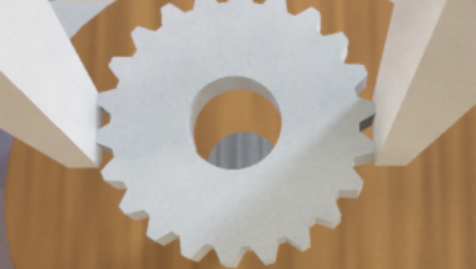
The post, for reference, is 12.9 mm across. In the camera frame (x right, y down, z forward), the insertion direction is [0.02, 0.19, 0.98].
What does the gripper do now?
Swing the grasped gear's tail end 2° right and 4° toward the top of the picture, pivoting on its lower end. Move the grasped gear 1 mm toward the bottom of the picture. Then push it straight on.
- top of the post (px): (243, 166)
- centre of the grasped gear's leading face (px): (238, 133)
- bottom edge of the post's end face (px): (243, 201)
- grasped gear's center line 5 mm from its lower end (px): (235, 126)
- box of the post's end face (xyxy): [207, 131, 279, 201]
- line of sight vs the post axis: 14°
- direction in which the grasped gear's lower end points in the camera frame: [0.06, 0.12, 0.99]

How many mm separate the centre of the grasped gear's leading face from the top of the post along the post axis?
Unclear from nearly end-on: about 4 to 22 mm. A look from the side would help.
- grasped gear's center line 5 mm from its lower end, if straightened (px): (236, 124)
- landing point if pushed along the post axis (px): (243, 159)
